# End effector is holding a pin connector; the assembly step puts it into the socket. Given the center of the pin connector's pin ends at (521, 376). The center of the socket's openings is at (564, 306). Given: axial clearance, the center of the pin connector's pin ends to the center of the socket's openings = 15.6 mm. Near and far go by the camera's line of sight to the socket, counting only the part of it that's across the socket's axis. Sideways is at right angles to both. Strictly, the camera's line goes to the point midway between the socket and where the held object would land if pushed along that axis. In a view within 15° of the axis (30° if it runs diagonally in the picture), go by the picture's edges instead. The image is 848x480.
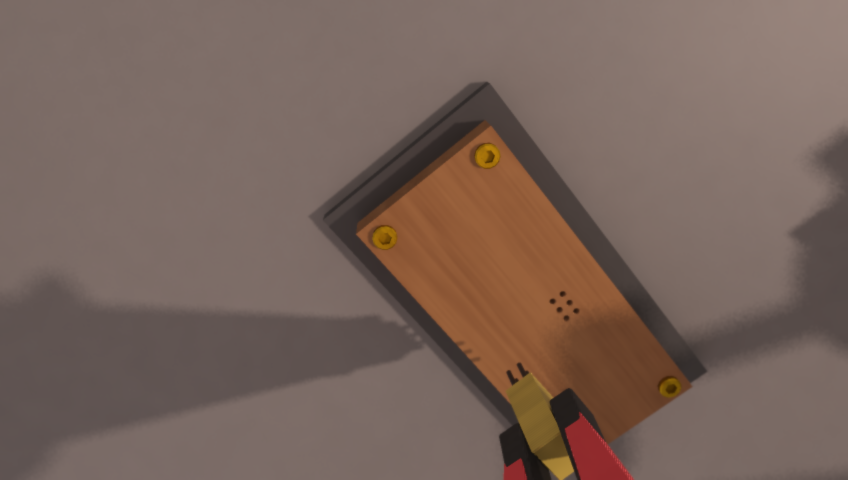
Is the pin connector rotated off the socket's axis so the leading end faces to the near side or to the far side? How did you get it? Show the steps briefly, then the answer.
If it were straight, the pin connector would be seen about 34° from end-on
It's seen about 37° from end-on
Its tail end leans 37 - 34 = 3° to the far side, so its leading end points to the near side
Answer: Near side
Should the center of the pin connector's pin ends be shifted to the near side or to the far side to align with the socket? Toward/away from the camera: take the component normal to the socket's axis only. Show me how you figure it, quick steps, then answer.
Leading end at (521, 376), socket at (564, 306)
Gap along the axis ≈ 15.6 mm
Pushed straight in, it lands at (510, 347)
Its miss has a component of 13.7 px to the far side
Scale that way ≈ 3.05 px/mm
Offset = 13.7 / 3.05 = 4.5 mm
Answer: Near side
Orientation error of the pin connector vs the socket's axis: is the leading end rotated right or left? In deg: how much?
Left, 3°
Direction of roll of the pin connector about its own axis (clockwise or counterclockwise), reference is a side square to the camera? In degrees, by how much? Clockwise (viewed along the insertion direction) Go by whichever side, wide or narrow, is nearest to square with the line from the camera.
Counterclockwise, 14°
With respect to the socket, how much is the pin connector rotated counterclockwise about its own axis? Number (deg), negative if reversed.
0
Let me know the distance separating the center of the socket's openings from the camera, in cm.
18.6 cm
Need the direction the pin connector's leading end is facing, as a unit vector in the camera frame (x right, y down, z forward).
[-0.13, -0.35, 0.93]
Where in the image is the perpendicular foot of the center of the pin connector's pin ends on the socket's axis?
(580, 332)
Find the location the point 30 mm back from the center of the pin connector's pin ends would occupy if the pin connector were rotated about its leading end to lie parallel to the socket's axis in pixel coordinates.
(549, 448)
